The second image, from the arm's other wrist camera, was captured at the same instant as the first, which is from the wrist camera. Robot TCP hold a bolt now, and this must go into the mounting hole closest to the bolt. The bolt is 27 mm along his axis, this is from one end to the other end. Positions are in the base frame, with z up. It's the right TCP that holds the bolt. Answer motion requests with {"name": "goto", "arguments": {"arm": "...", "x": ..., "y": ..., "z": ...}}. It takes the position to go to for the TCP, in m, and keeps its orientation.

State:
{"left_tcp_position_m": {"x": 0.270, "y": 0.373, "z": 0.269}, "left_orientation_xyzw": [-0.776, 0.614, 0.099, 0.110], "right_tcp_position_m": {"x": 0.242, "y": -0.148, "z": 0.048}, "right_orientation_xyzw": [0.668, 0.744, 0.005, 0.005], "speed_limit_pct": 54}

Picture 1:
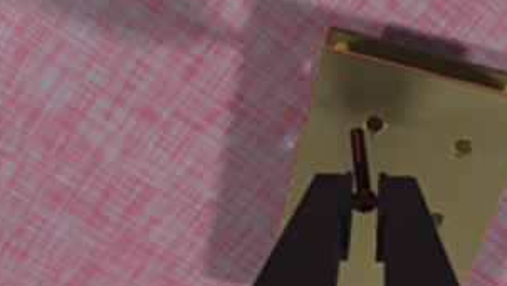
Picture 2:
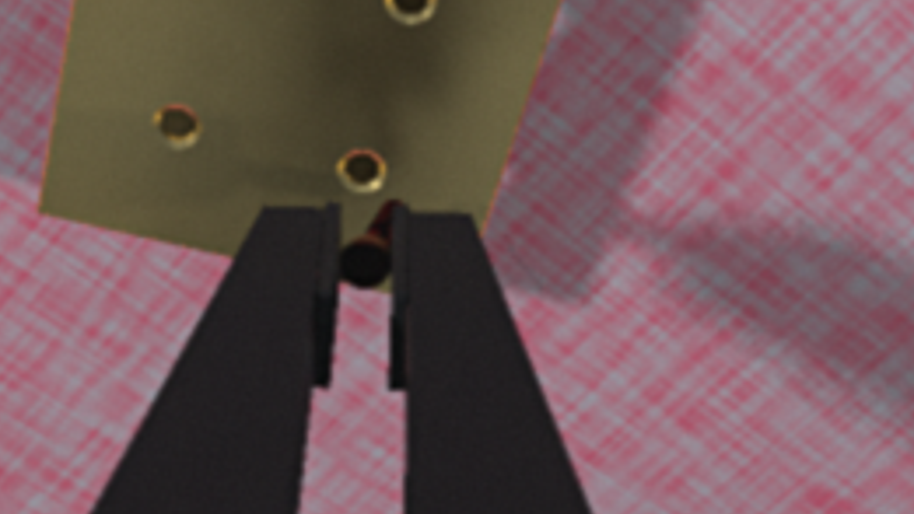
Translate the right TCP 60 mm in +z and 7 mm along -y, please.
{"name": "goto", "arguments": {"arm": "right", "x": 0.242, "y": -0.155, "z": 0.108}}
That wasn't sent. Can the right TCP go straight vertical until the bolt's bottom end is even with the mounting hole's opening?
{"name": "goto", "arguments": {"arm": "right", "x": 0.242, "y": -0.148, "z": 0.040}}
